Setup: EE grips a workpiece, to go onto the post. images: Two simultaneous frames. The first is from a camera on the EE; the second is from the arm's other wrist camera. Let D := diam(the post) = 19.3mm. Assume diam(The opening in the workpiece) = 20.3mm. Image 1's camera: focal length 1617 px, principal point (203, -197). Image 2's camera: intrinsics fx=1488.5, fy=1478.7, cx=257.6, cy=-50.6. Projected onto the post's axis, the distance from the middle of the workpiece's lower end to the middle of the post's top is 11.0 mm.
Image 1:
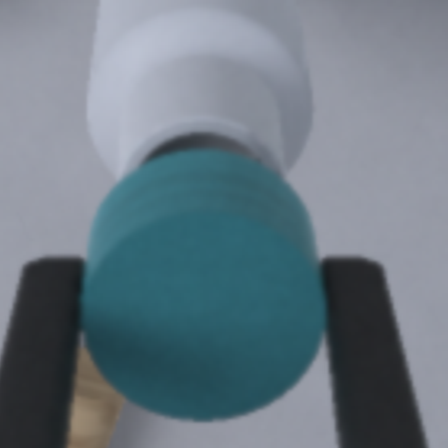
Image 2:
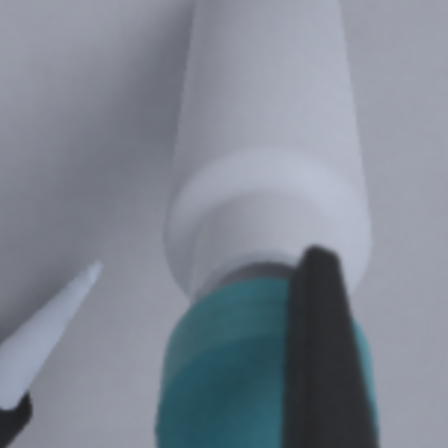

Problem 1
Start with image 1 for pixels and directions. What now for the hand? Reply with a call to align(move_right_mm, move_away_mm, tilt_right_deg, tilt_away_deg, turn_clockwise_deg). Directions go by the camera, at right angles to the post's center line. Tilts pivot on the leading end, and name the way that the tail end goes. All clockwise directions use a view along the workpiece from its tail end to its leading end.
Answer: align(0.0, 0.0, 0, 0, 0)
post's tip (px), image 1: (201, 195)
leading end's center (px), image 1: (201, 249)
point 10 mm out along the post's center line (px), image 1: (201, 244)
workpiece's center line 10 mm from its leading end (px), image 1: (203, 306)
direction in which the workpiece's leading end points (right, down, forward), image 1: [-0.02, -0.30, 0.95]
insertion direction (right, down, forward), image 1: [-0.01, -0.29, 0.96]
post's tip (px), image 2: (267, 318)
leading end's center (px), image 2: (267, 369)
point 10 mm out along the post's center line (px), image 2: (267, 364)
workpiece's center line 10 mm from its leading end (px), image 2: (267, 421)
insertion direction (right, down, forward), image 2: [0.01, -0.30, 0.96]
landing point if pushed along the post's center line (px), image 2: (267, 318)
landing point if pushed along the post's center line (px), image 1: (201, 195)
